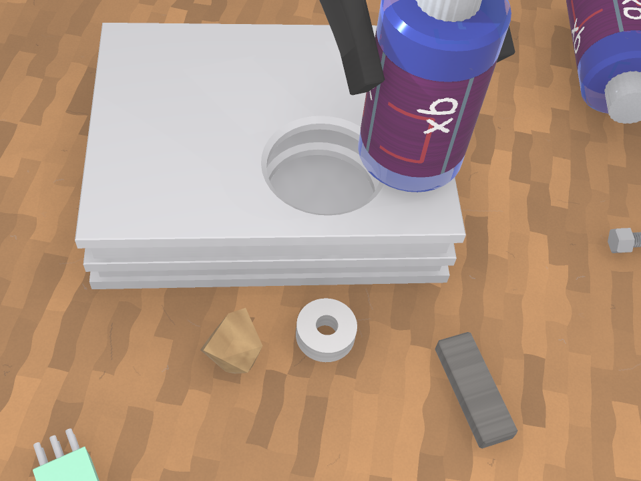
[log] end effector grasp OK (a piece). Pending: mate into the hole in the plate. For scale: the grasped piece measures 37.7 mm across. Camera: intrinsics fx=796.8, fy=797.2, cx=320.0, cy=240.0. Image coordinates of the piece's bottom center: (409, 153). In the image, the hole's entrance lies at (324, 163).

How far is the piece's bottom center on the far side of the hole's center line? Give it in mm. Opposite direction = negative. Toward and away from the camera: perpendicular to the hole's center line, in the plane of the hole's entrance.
9.0
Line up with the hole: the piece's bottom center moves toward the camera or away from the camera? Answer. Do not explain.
toward
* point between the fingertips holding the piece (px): (432, 74)
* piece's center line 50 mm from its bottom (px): (435, 49)
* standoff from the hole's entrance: 3.3 mm
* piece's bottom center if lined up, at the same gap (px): (325, 157)
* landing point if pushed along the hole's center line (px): (408, 159)
